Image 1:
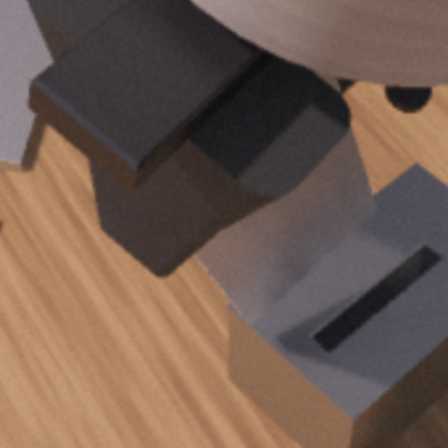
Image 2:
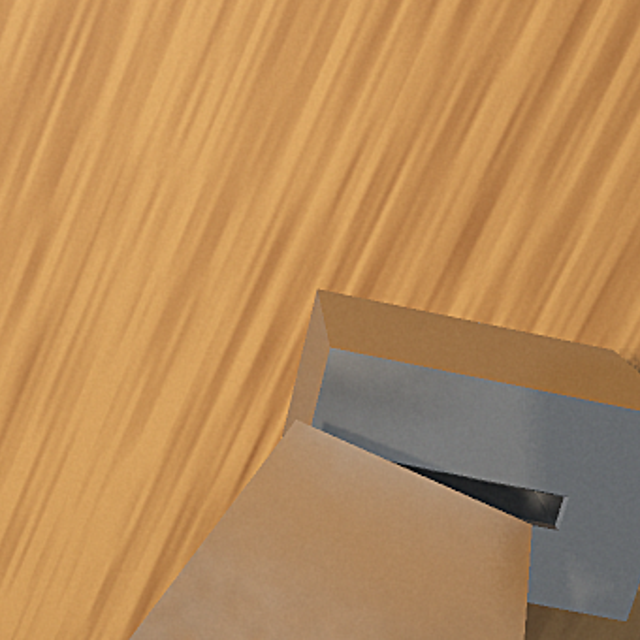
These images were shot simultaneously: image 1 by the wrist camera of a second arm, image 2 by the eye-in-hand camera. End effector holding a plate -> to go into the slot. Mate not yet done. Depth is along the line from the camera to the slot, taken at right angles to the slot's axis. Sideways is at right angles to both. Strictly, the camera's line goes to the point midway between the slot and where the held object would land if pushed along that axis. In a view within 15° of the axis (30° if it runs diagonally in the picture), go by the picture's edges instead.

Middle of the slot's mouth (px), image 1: [379, 294]
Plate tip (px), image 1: [308, 260]
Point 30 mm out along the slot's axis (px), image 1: [393, 208]
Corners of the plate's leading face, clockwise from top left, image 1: [237, 312], [364, 196], [378, 209], [251, 326]
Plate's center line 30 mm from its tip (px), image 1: [279, 203]
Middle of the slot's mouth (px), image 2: [455, 492]
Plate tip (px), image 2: [404, 482]
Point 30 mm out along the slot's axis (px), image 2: [509, 619]
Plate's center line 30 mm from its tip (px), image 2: [354, 612]
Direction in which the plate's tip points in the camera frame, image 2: [0.34, -0.14, 0.93]
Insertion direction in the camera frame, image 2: [0.00, -0.18, 0.98]
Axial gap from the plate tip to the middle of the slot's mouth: 17 mm
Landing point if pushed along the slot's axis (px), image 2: [387, 427]
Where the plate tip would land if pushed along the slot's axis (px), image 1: [305, 306]
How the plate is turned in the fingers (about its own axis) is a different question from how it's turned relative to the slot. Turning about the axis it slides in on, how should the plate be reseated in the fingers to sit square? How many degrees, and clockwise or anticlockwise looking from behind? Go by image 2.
13 degrees anticlockwise
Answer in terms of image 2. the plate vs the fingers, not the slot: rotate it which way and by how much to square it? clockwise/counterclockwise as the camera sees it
counterclockwise, 13°
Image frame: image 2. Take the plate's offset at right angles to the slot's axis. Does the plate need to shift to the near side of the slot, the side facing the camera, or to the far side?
far
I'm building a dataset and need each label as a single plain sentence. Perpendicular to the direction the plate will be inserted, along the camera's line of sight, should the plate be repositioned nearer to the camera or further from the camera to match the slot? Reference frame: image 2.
It should be repositioned further from the camera.
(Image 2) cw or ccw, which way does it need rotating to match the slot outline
ccw
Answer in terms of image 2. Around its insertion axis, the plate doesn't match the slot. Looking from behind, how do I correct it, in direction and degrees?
Counter-clockwise by 4°
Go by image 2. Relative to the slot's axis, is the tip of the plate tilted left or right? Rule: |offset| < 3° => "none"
Right
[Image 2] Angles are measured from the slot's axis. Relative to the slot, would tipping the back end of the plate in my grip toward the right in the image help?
Yes
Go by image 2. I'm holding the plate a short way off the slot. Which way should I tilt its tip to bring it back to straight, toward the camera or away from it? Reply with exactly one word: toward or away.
toward
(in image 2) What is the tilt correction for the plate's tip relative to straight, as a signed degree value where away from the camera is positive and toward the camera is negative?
-9°
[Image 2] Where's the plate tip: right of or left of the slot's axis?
Left
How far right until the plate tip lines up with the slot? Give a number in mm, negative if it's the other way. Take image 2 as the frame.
7
